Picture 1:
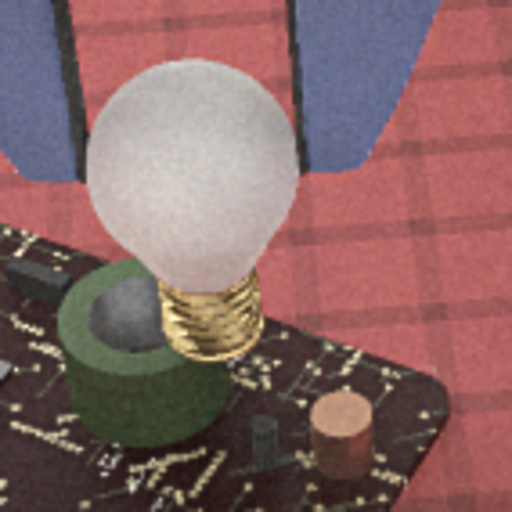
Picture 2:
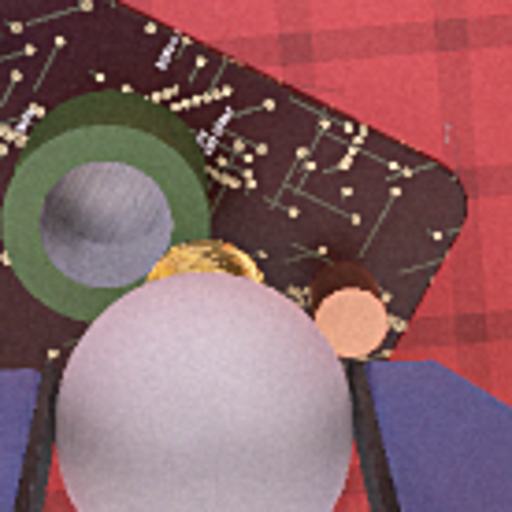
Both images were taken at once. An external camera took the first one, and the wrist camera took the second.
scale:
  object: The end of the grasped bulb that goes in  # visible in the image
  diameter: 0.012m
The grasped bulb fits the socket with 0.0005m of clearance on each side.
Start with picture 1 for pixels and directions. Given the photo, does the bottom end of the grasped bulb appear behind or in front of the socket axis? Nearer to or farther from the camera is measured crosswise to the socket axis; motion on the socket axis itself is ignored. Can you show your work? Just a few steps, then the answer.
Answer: Picture 1: leading end at (214, 328), socket at (140, 314)
Picture 2: leading end at (205, 294), socket at (105, 225)
Let g be the gap along the axis, d the offset away from picture 1's camera, and s the offset to the right in picture 1
s ≈ 8.7 mm
In picture 1 it looks -3.0 mm out along the axis: 0.71 g + 0.7 d - 0.02 s = -3.0
In picture 2 it looks 5.2 mm out along the axis: 0.34 g - 0.9 d - 0.29 s = 5.2
Solving: g = 3.3 mm, d = -7.3 mm
=> in front
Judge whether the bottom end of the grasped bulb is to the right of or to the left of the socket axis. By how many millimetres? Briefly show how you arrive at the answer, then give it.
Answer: Leading end at (214, 328), socket at (140, 314)
Gap along the axis ≈ 3.2 mm
Pushed straight in, it lands at (216, 347)
Its miss has a component of 71.6 px to the right
Scale that way ≈ 8.25 px/mm
Offset = 71.6 / 8.25 = 8.7 mm
=> 8.7 mm right
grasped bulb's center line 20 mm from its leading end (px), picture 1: (198, 207)
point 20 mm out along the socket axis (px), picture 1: (123, 194)
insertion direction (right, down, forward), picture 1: [0.02, 0.75, 0.67]
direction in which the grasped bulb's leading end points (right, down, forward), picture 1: [0.03, 0.74, 0.67]
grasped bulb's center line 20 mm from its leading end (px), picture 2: (204, 387)
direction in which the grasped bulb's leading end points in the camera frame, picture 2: [0.00, -0.15, 0.99]
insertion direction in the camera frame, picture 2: [-0.01, -0.14, 0.99]
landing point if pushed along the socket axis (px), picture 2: (205, 282)
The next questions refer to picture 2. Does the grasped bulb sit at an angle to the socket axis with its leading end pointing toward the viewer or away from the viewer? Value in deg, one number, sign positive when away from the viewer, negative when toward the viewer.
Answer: -1
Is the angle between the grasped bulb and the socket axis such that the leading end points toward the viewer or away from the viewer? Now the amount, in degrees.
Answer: 1° toward
